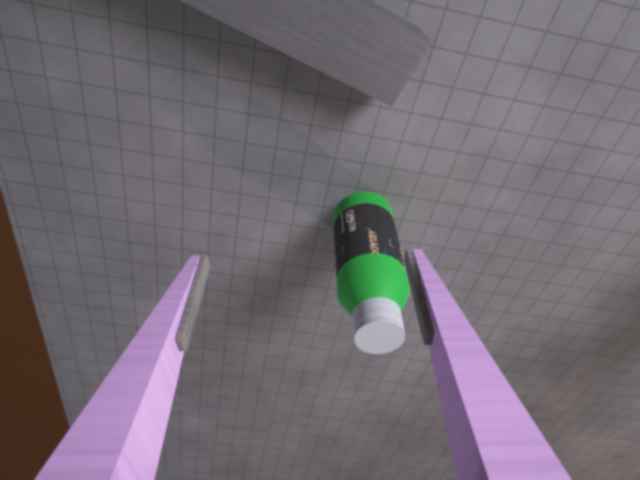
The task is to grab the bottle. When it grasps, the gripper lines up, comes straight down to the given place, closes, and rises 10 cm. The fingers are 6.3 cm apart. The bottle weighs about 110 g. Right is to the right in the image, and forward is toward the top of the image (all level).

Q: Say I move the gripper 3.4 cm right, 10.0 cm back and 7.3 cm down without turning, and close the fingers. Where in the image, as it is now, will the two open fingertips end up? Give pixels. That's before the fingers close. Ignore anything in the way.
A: [315, 306] and [422, 304]

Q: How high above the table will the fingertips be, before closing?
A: 9.2 cm

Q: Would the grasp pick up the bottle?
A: Yes

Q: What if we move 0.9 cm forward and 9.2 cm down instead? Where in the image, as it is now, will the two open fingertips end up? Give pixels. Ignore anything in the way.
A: [242, 117] and [376, 113]

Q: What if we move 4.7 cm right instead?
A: [355, 259] and [551, 253]
